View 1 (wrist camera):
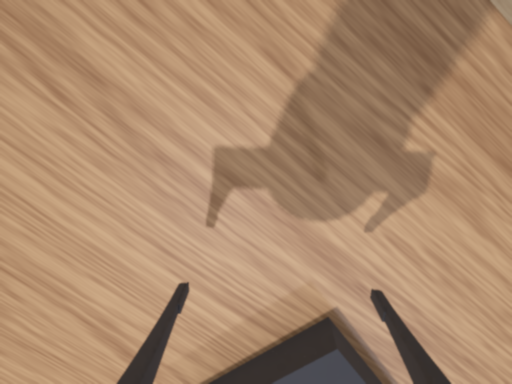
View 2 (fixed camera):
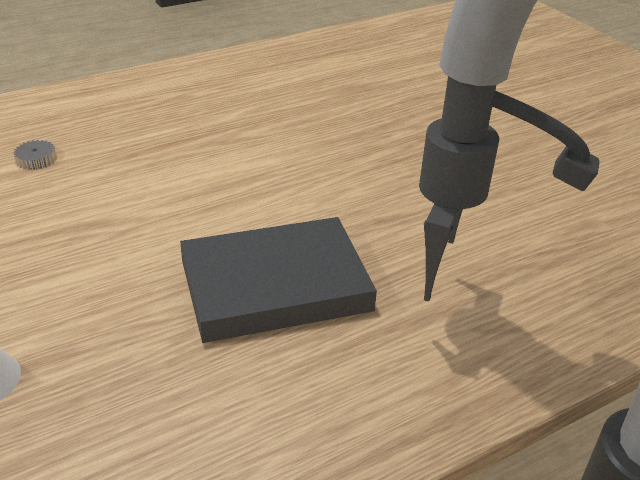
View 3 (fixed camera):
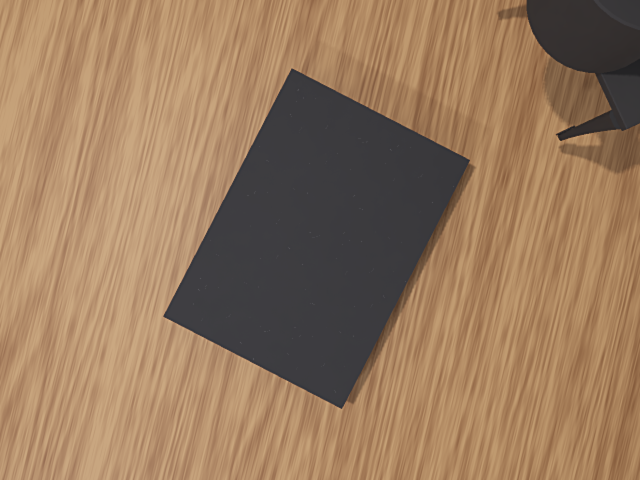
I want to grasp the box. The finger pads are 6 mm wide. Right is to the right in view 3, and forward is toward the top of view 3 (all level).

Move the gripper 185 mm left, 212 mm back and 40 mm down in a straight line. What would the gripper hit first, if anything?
The box
